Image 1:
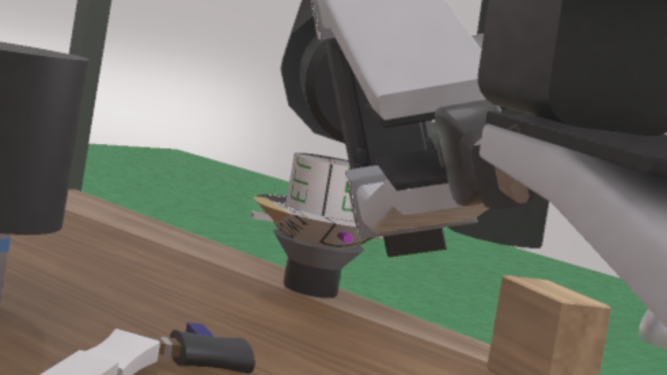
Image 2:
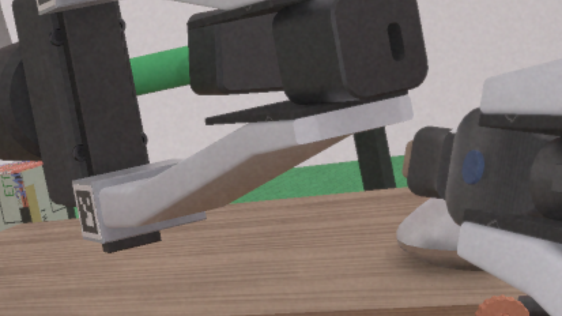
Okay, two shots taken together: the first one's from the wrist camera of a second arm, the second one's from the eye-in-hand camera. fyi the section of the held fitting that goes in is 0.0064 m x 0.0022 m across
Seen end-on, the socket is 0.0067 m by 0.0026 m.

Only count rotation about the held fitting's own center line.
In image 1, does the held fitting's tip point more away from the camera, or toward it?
Toward
